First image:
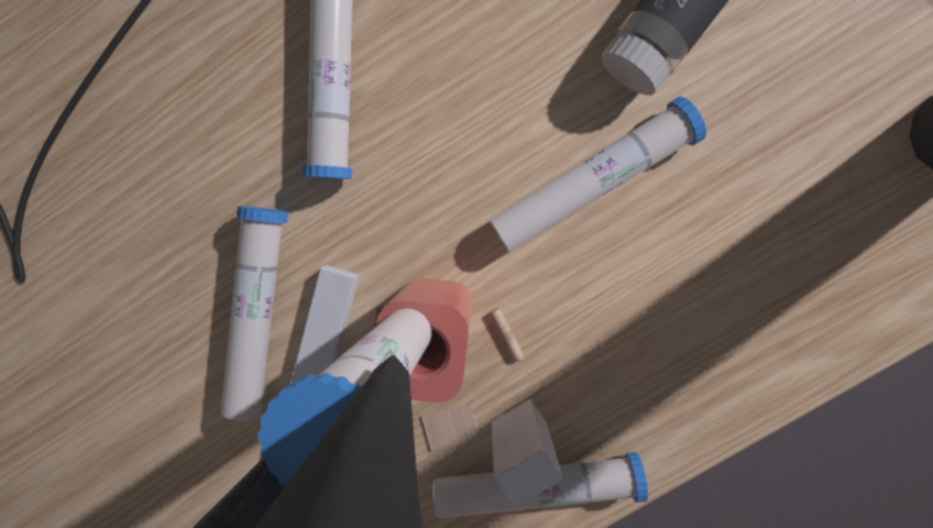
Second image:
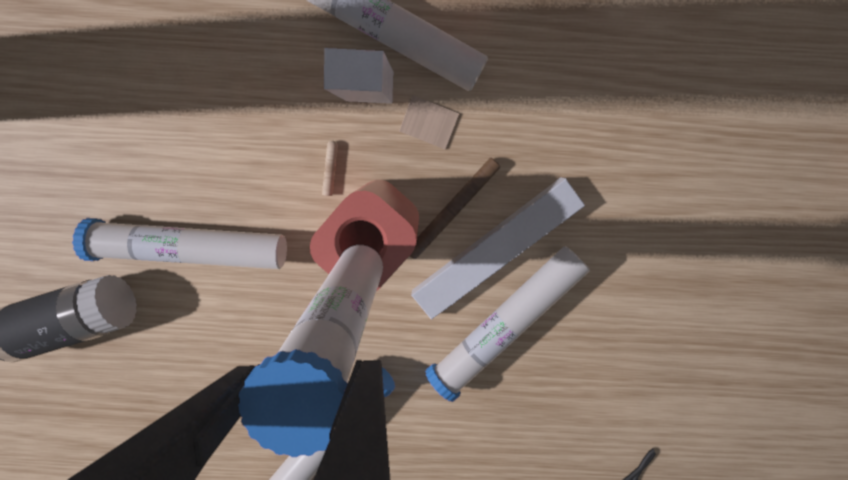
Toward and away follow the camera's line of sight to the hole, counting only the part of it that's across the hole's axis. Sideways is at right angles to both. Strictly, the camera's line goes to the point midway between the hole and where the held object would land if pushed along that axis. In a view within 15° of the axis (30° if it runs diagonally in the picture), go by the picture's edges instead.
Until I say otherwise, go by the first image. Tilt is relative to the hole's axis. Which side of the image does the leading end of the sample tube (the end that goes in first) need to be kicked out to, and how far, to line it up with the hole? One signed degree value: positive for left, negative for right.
2°

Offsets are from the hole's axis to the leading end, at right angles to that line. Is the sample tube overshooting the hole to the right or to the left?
left

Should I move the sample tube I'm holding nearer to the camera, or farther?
I should move it farther.

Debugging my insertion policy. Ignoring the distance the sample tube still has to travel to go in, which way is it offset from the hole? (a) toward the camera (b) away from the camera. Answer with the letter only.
a
